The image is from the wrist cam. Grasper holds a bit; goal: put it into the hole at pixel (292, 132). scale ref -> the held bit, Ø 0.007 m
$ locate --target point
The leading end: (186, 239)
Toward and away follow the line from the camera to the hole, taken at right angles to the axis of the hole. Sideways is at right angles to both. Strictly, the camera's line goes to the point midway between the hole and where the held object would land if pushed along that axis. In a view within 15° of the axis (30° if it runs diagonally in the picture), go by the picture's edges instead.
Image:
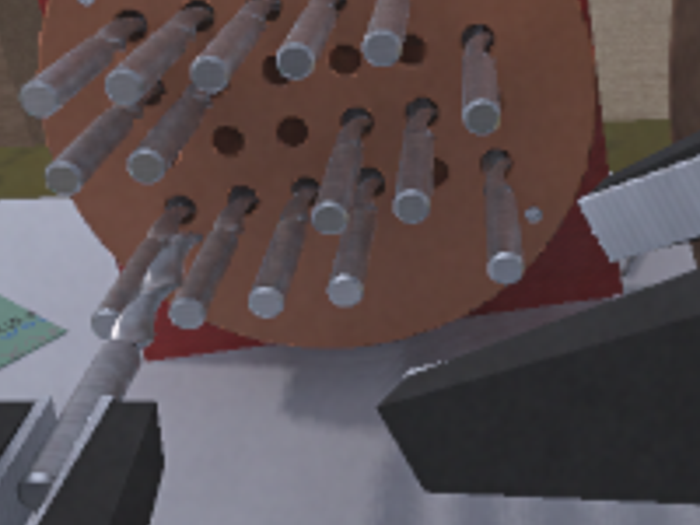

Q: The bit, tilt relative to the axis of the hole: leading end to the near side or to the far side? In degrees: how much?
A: near side, 2.2 degrees
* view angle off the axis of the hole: 23.0 degrees
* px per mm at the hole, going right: 4.3

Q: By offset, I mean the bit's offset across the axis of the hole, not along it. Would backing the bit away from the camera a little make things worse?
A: Yes

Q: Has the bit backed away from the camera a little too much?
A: Yes
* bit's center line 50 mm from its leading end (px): (93, 405)
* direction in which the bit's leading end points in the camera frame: [0.00, -0.34, 0.94]
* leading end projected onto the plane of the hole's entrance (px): (234, 154)
